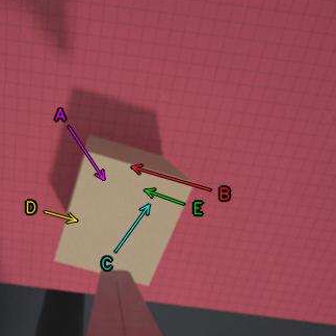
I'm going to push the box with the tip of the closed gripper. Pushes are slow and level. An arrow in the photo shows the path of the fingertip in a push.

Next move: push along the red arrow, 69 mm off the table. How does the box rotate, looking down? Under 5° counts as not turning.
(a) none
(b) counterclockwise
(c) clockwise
b
